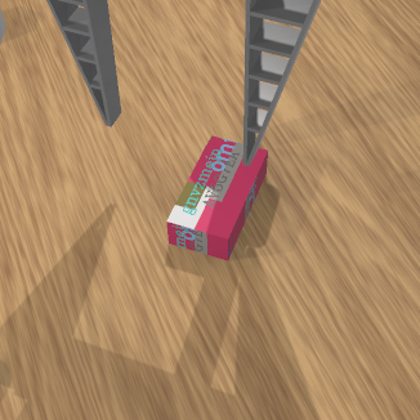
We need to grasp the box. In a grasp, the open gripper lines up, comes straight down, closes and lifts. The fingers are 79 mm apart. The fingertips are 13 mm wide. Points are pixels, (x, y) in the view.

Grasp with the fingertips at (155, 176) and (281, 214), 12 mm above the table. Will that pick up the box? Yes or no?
Yes
